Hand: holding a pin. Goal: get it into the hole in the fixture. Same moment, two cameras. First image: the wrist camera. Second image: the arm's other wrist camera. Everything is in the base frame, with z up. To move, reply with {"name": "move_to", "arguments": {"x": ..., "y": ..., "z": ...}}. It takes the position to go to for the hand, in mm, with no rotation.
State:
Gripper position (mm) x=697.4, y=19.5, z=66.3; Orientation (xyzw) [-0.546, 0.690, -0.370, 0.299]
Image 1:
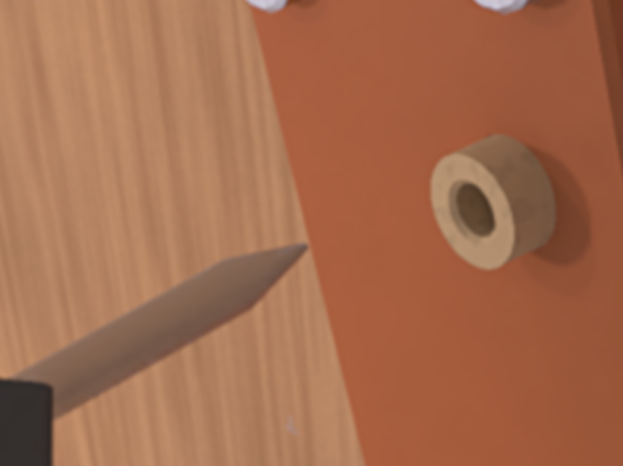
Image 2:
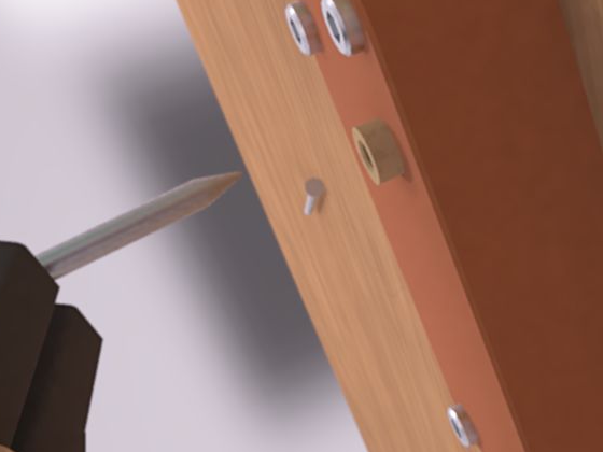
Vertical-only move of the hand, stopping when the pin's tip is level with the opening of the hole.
{"name": "move_to", "arguments": {"x": 697.4, "y": 19.5, "z": 52.5}}
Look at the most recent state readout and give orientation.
[-0.546, 0.690, -0.370, 0.299]
